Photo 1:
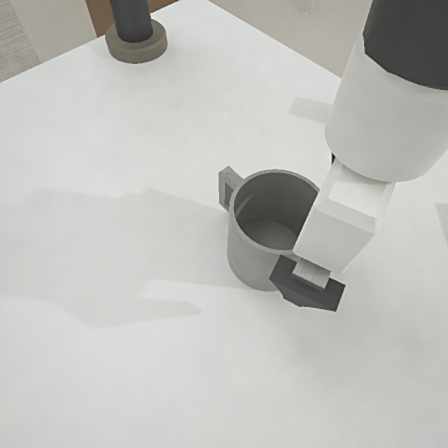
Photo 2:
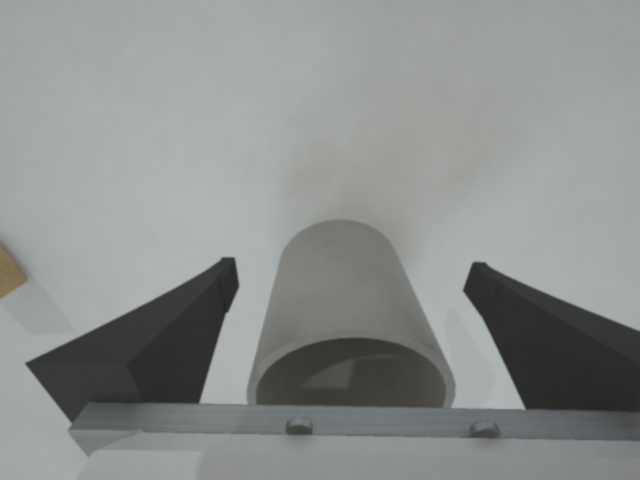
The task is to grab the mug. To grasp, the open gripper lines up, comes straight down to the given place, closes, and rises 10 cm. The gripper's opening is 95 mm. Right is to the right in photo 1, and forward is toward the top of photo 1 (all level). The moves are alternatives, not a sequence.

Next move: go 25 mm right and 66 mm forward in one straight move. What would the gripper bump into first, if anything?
The mug

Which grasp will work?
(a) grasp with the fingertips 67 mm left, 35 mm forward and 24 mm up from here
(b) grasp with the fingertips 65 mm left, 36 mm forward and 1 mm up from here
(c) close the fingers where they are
(b)

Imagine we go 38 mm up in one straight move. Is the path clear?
Yes.

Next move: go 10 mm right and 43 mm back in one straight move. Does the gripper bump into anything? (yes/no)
no

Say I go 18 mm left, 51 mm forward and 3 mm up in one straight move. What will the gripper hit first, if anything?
The mug

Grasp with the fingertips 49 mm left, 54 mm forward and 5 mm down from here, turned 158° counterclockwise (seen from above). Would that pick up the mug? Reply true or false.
true

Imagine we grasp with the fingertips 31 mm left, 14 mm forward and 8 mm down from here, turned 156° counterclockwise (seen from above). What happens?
It's held firmly, and lifts cleanly.

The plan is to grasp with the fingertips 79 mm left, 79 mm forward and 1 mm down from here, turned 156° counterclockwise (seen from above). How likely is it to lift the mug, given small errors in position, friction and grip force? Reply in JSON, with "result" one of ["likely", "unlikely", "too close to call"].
{"result": "likely"}

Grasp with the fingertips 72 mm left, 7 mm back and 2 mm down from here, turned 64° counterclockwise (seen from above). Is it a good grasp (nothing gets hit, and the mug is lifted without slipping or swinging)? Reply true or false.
false

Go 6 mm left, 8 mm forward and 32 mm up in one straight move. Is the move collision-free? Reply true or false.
true
